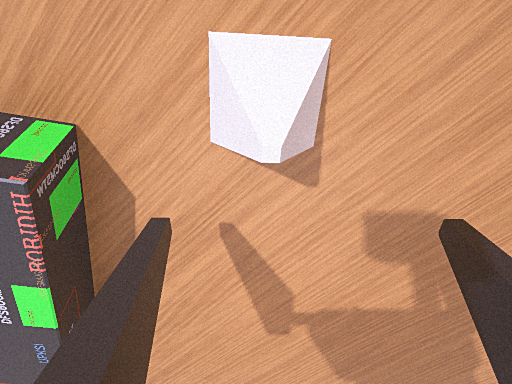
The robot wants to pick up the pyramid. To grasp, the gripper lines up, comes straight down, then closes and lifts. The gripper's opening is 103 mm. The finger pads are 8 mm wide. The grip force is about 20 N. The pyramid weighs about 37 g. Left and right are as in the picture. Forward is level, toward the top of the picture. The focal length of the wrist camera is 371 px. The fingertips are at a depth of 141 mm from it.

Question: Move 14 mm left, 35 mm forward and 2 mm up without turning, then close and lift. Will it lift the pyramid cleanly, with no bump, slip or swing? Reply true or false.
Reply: true
